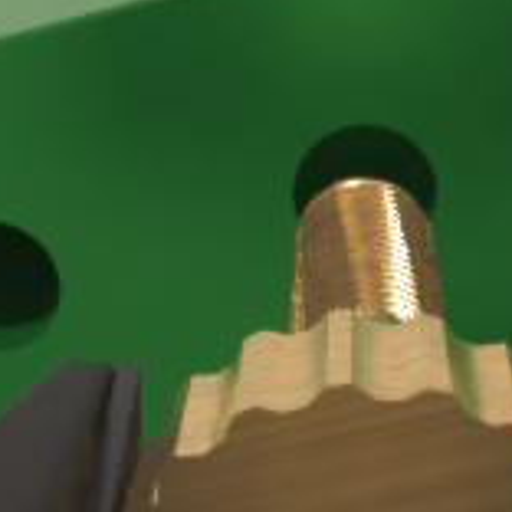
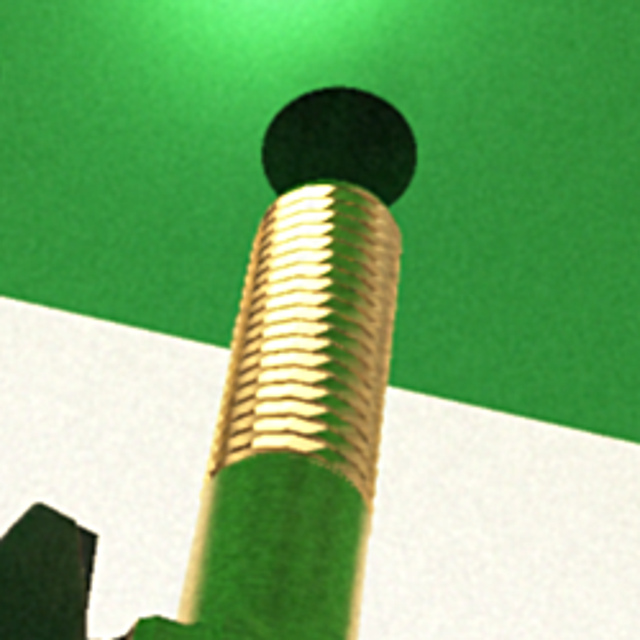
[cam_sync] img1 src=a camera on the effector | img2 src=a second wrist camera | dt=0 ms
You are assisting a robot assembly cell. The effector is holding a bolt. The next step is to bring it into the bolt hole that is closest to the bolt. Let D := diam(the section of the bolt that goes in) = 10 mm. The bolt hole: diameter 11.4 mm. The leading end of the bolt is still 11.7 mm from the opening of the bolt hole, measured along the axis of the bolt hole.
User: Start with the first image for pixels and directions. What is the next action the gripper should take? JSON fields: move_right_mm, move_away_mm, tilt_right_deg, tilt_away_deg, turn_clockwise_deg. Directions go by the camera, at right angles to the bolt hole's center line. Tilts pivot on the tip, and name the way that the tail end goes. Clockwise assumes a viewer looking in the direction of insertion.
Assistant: {"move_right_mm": 0.1, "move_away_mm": -0.2, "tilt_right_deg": 0, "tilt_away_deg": 0, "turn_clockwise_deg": 0}
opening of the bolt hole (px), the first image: (364, 194)
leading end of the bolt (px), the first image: (364, 240)
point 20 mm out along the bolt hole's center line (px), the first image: (366, 273)
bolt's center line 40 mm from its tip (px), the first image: (369, 459)
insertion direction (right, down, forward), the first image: [0.12, -0.29, 0.95]
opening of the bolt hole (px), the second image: (338, 156)
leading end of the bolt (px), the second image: (328, 239)
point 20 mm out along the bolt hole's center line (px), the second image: (315, 308)
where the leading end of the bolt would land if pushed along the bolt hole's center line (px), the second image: (341, 154)
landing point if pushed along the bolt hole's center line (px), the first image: (363, 196)
